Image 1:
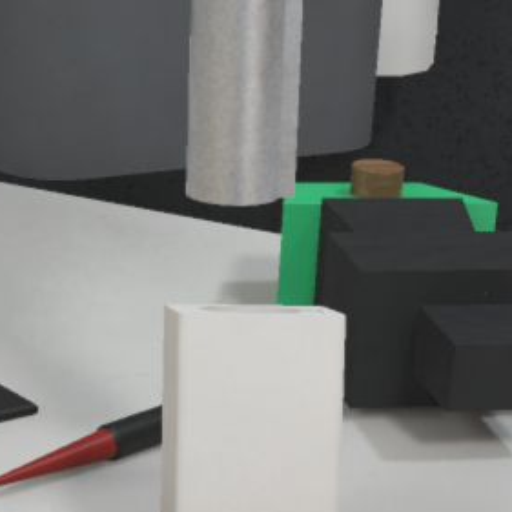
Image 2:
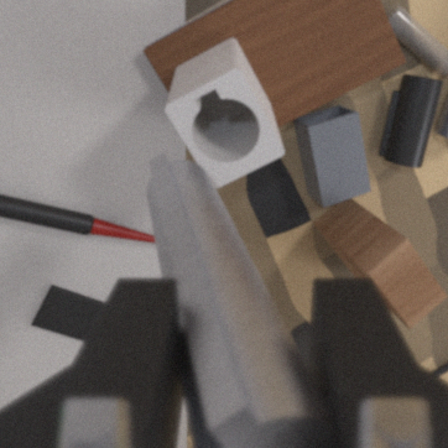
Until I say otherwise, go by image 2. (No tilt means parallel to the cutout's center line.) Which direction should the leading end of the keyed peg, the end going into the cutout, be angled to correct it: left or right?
right

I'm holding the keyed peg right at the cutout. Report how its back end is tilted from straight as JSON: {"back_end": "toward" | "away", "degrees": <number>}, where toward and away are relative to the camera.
{"back_end": "toward", "degrees": 5}

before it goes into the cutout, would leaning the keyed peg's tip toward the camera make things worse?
no

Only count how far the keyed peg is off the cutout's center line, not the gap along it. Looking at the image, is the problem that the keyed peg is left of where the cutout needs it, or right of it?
It's left of it.

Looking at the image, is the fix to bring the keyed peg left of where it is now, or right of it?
The fix is to bring it right.

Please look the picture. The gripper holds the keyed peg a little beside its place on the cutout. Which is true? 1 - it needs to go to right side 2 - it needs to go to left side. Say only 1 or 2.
1

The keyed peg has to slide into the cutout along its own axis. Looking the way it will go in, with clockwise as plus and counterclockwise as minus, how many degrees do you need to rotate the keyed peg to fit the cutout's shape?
+2°

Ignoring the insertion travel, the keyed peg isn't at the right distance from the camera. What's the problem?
It's too far from the camera.

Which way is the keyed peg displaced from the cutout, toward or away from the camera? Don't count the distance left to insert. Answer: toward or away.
away

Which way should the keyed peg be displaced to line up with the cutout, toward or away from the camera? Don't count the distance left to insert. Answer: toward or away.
toward
